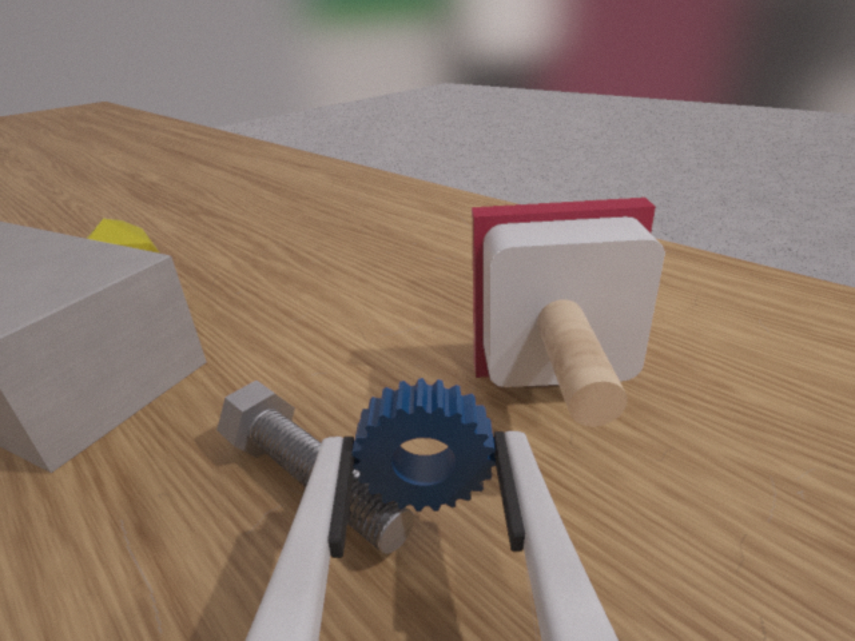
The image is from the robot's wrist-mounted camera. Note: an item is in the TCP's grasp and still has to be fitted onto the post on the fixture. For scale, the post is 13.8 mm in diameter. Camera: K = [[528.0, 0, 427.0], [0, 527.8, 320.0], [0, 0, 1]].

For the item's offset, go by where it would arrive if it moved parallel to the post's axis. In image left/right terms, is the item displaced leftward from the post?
Yes
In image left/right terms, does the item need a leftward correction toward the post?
No
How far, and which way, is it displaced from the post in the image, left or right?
41.0 mm left
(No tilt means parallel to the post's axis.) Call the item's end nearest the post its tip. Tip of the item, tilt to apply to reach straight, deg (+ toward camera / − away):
2°
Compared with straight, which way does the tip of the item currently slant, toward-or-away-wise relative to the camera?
Away from the camera
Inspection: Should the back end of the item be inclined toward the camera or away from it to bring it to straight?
The back end should be inclined 2° away from the camera.
